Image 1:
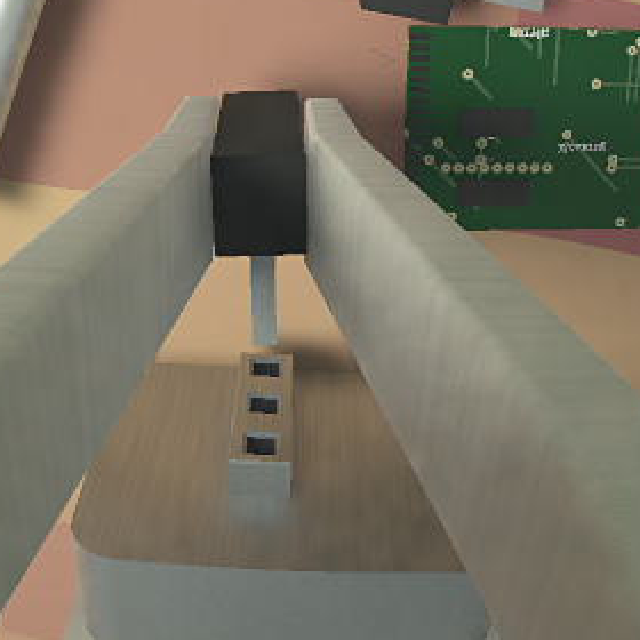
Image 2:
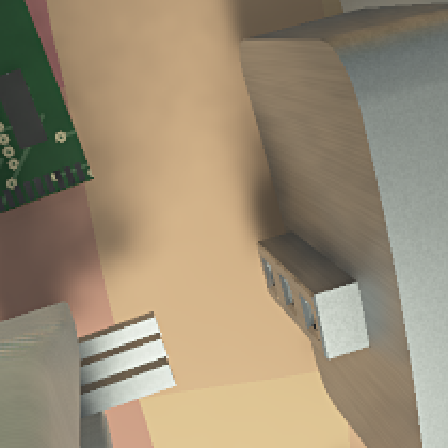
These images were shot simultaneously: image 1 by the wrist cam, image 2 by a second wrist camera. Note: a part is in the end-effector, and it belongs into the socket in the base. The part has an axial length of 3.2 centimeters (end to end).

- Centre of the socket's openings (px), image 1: (263, 402)
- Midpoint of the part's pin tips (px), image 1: (265, 304)
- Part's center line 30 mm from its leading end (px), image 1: (259, 130)
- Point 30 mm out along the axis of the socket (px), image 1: (268, 256)
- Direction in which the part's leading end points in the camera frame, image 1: [0.04, 0.95, 0.30]
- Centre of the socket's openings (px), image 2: (287, 295)
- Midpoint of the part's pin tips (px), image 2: (163, 345)
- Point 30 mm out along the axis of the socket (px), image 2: (121, 347)
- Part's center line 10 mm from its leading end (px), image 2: (106, 365)
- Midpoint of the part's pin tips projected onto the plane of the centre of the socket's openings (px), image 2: (295, 303)
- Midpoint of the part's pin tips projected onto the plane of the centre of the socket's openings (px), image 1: (261, 416)
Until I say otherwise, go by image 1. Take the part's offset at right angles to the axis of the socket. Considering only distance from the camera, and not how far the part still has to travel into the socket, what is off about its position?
It is too close to the camera
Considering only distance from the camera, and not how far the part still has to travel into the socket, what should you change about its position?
Move it farther from the camera
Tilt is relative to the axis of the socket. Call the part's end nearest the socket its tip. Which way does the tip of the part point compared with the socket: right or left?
Right
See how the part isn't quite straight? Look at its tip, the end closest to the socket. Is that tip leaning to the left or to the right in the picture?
Right
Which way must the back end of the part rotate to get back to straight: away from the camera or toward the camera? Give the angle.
Toward the camera, 2°
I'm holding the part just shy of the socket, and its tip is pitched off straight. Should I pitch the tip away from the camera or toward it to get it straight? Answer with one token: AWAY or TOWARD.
AWAY
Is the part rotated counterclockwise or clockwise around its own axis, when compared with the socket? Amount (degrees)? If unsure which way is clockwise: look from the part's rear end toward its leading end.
Counterclockwise, 2°
